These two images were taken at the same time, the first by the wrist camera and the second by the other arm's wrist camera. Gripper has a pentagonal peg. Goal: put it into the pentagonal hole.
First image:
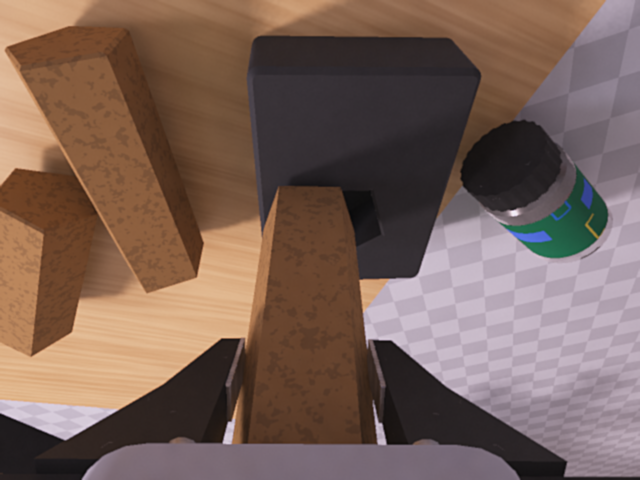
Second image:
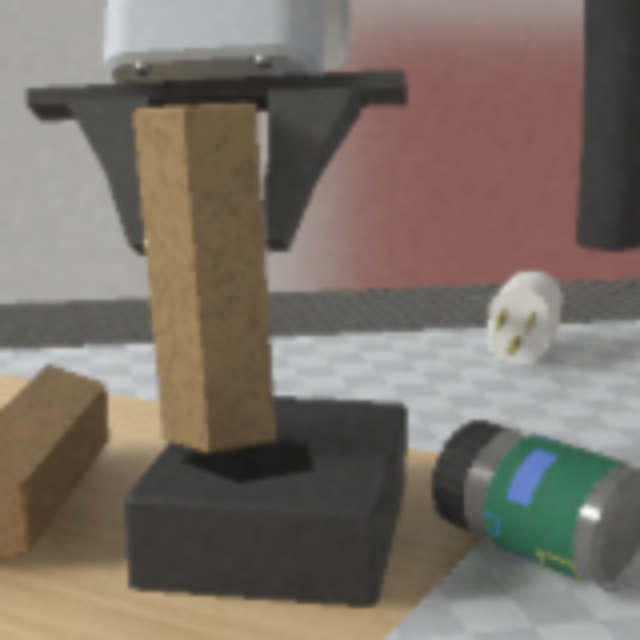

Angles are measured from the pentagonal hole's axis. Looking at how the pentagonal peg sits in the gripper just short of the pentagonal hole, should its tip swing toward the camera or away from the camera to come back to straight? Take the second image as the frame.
Its tip should swing 3° away from the camera.
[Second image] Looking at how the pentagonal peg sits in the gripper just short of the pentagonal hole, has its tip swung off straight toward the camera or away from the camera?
Its tip has swung 3° toward the camera.
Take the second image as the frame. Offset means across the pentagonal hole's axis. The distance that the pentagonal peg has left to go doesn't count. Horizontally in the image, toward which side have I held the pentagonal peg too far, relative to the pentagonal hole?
The left.
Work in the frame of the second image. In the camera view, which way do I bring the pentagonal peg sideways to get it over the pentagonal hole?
To the right
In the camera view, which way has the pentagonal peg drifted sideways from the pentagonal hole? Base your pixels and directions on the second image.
To the left
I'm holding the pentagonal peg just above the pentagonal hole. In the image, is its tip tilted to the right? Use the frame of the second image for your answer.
Yes
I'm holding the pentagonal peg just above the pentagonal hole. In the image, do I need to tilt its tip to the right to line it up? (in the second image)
No
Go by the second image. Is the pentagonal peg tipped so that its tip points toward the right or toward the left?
Its tip points toward the right.
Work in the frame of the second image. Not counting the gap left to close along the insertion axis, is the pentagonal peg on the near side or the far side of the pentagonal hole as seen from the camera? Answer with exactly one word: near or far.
far
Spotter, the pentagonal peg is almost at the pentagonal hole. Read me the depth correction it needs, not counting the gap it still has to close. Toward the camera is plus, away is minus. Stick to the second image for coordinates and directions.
+9.3 mm
